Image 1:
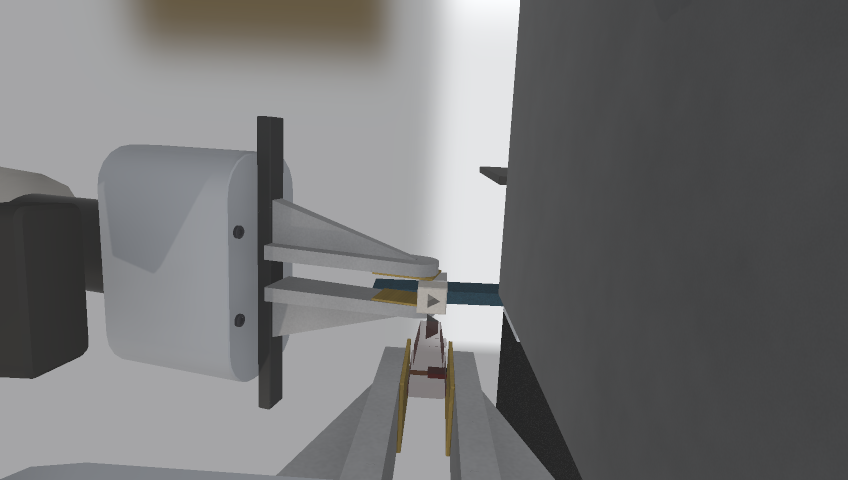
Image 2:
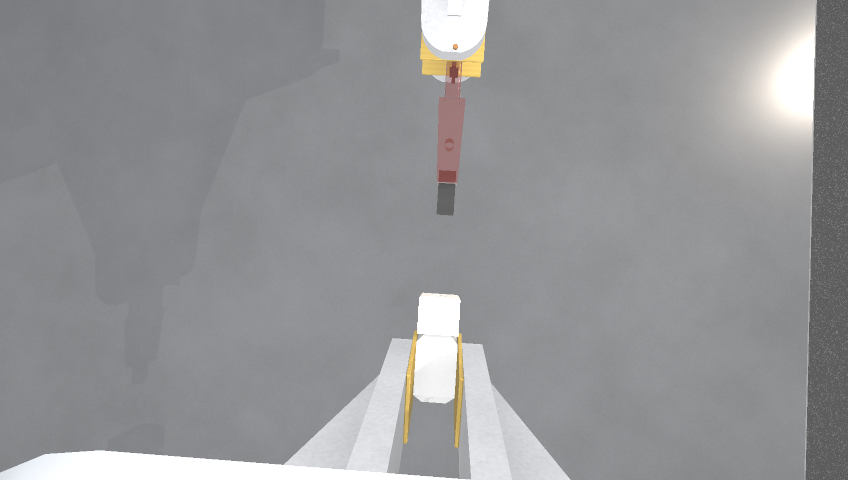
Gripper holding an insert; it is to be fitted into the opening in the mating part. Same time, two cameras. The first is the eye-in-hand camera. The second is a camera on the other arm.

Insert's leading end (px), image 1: (430, 320)
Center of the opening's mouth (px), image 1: (431, 301)
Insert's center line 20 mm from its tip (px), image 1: (429, 346)
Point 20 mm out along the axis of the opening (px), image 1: (430, 321)
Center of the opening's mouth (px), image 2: (440, 295)
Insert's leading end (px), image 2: (444, 215)
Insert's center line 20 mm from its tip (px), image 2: (450, 131)
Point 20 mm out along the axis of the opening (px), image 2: (445, 210)
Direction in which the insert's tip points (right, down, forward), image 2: [-0.06, 1.00, -0.03]
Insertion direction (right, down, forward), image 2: [-0.06, 1.00, -0.03]
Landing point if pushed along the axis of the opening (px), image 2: (440, 295)
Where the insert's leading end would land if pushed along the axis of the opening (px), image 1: (431, 301)

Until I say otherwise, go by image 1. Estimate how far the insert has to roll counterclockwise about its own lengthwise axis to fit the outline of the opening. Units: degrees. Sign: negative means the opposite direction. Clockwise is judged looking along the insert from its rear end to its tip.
0
